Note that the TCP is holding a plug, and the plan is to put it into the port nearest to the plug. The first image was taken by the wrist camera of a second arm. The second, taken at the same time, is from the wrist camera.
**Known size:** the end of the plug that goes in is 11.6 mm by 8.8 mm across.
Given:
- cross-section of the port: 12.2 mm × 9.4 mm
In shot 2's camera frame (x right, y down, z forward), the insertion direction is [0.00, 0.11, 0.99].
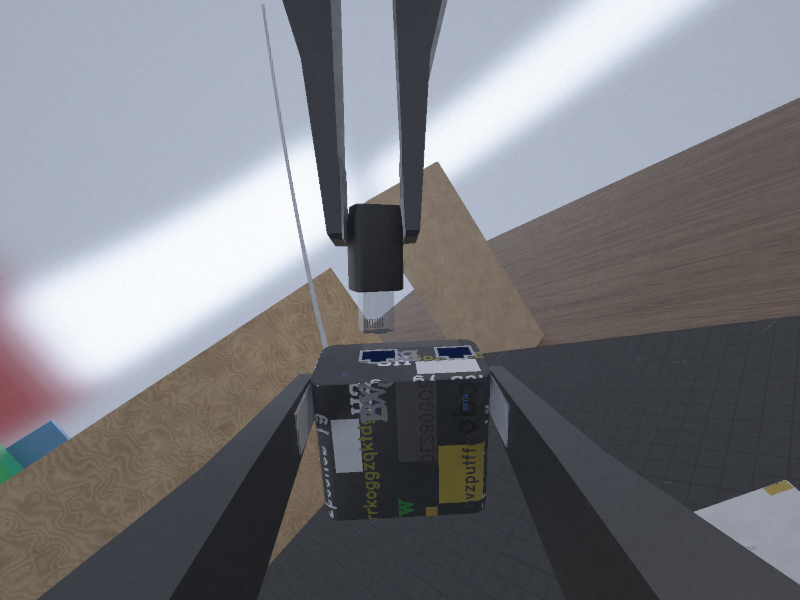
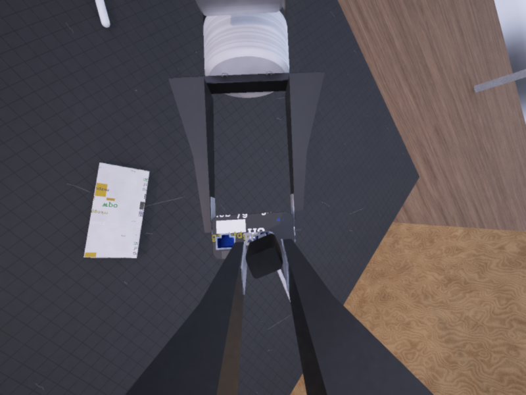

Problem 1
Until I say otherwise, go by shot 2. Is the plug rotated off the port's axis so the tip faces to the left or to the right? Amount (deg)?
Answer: Right, 1°
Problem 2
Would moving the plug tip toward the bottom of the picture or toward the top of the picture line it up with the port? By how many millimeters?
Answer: 0 mm
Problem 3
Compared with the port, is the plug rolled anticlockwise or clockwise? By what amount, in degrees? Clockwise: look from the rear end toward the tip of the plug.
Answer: Anticlockwise, 20°
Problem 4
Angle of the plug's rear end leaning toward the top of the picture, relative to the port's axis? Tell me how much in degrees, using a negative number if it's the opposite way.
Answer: -11
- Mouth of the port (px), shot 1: [378, 355]
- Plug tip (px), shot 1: [376, 330]
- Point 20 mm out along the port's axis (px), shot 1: [375, 304]
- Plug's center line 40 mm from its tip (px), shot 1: [374, 220]
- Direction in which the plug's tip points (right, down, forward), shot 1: [0.01, 0.99, 0.11]
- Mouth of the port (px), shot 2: [264, 240]
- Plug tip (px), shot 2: [265, 241]
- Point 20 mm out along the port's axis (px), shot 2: [264, 242]
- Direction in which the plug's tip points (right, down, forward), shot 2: [0.02, -0.07, 1.00]
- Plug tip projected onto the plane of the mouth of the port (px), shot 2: [264, 240]
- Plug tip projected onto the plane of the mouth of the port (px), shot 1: [377, 355]
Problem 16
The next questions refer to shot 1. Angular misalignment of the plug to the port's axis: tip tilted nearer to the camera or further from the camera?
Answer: Nearer
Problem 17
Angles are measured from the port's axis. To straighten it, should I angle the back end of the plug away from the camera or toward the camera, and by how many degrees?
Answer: Toward the camera, 10 degrees
